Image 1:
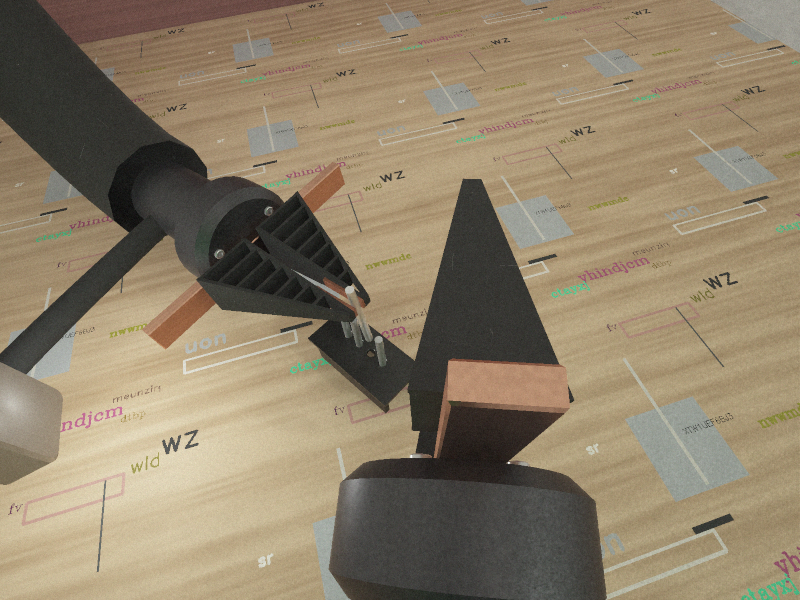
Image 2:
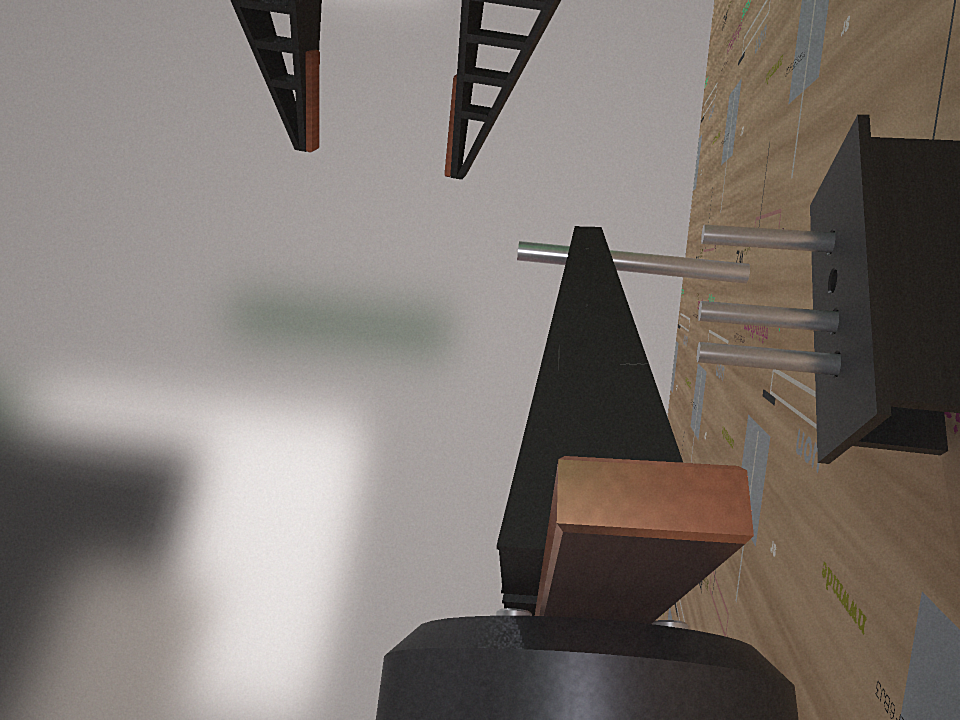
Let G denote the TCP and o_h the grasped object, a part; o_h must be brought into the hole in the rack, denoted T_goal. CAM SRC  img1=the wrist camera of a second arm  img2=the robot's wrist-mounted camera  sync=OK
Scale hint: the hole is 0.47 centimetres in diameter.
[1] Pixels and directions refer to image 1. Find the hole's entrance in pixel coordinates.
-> (370, 352)
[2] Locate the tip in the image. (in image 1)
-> (369, 338)
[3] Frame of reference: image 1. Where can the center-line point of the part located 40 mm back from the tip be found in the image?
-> (352, 297)
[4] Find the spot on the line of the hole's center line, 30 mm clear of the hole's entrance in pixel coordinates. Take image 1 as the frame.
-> (364, 324)
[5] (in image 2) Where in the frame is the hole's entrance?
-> (832, 281)
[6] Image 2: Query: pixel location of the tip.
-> (746, 273)
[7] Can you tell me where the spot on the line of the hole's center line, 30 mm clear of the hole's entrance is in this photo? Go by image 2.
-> (675, 269)
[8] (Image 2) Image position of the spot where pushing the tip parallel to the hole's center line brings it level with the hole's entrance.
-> (831, 279)
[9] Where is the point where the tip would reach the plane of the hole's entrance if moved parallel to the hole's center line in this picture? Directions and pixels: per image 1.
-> (372, 352)
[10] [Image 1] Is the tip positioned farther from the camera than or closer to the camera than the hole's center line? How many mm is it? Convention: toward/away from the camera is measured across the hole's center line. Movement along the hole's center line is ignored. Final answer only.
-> Closer, 0.2 mm
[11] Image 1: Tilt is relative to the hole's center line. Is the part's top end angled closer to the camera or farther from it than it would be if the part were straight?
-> It's angled closer to the camera.
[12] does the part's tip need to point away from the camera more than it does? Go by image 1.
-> no
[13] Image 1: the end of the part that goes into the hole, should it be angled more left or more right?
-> left
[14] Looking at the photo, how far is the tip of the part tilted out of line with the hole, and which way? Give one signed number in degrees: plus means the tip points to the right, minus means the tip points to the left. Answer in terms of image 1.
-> 5°
